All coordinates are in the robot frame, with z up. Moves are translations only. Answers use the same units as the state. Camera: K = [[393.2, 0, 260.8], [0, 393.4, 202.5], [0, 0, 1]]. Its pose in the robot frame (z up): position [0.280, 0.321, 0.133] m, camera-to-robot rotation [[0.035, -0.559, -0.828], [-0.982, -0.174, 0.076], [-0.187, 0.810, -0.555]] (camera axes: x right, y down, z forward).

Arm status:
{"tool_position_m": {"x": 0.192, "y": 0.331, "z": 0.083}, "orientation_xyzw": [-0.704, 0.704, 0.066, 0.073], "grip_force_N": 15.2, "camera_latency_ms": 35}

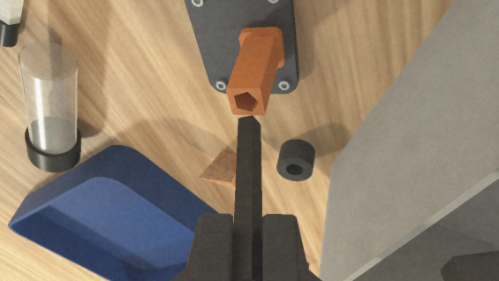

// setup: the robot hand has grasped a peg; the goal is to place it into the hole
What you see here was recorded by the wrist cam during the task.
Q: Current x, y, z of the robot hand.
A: {"x": 0.192, "y": 0.331, "z": 0.083}

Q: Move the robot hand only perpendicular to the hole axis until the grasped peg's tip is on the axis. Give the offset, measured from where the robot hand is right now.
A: {"x": 0.005, "y": 0.002, "z": 0.000}

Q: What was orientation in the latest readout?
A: [-0.704, 0.704, 0.066, 0.073]
